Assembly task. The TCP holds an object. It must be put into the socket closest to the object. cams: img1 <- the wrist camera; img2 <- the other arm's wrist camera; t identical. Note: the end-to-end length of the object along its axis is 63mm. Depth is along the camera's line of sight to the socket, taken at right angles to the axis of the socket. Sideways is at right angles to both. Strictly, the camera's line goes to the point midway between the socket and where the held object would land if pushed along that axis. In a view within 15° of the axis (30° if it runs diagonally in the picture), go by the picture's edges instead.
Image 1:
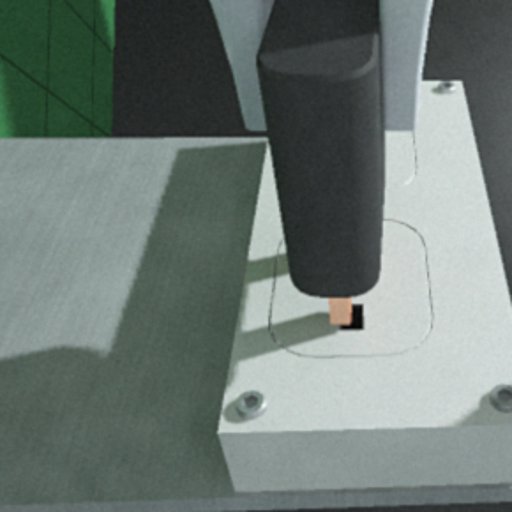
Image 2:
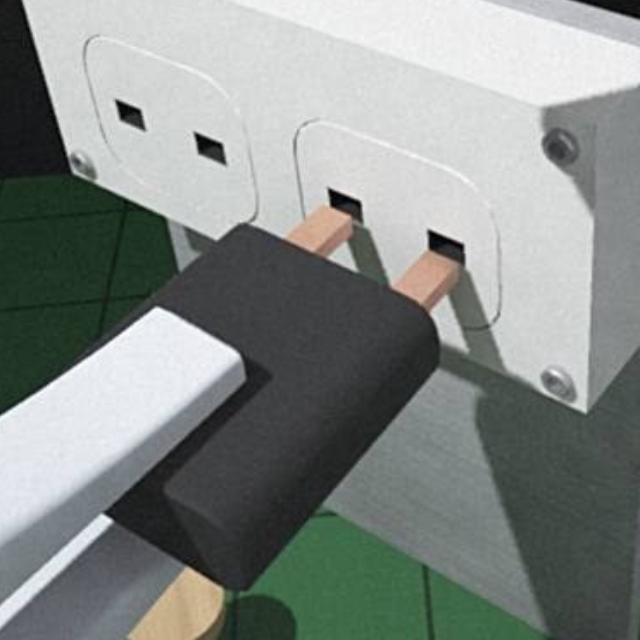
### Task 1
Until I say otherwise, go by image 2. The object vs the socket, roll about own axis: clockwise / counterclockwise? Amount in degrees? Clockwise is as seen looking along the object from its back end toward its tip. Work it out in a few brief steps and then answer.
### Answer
Across its tip, its midline runs from [324, 211] to [459, 270]
Matched to the socket, that would run from [325, 214] to [459, 266]
So it's rolled about 4° clockwise
Answer: Clockwise, 4°
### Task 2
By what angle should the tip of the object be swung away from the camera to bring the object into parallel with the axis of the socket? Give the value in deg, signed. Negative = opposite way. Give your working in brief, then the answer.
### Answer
If it were straight, the object would be seen about 54° from end-on
It's seen about 53° from end-on
Its back end leans 54 - 53 = 1° closer to the camera, so its tip points farther from the camera
Answer: -1
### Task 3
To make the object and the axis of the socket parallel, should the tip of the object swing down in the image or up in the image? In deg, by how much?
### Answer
Down, 3°
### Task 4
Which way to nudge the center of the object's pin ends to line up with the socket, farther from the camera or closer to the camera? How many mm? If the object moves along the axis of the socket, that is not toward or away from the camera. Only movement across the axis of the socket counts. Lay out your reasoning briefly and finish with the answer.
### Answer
Image 2: tip at [390, 239], socket at [394, 226]
Image 1: tip at [345, 276], socket at [351, 280]
Let g be the gap along the axis, d the offset away from image 2's camera, and s the offset downward in image 2
s ≈ 1.2 mm
In image 2 it looks 2.0 mm out along the axis: 0.81 g + 0.59 d = 2.0
In image 1 it looks -1.3 mm across the axis (right is positive): -0.76 d - 0.66 s = -1.3
Solving: g = 2.0 mm, d = 0.7 mm
Answer: Closer, 0.7 mm
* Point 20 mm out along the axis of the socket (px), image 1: [348, 212]
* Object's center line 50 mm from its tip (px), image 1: [331, 78]
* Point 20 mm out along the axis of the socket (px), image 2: [319, 292]
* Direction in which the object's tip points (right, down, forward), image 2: [0.51, -0.53, 0.68]
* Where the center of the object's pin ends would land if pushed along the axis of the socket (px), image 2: [397, 233]
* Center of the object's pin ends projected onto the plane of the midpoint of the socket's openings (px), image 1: [345, 282]
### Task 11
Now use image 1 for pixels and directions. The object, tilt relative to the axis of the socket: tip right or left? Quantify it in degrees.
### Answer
Right, 1°
